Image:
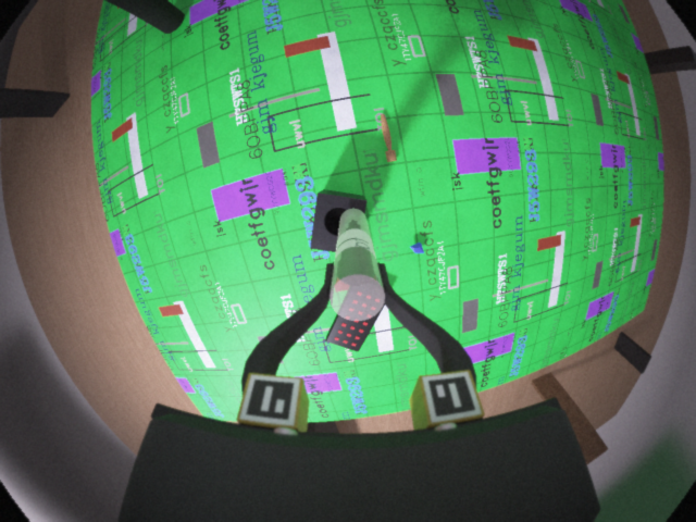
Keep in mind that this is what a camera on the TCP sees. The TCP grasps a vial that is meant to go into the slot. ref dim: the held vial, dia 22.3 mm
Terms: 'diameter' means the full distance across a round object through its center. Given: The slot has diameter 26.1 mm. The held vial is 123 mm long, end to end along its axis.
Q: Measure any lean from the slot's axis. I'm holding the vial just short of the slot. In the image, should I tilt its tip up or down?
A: Down

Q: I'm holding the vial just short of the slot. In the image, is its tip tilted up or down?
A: Up

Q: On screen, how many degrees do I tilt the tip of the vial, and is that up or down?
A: 5°, down

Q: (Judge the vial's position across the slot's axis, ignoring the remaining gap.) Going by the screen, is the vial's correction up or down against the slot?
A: The correction is down on the screen.

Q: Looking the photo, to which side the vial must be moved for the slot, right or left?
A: Left

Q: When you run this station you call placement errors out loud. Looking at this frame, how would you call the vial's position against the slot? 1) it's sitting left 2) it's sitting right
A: 2

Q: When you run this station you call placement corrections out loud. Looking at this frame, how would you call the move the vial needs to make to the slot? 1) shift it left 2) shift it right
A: 1
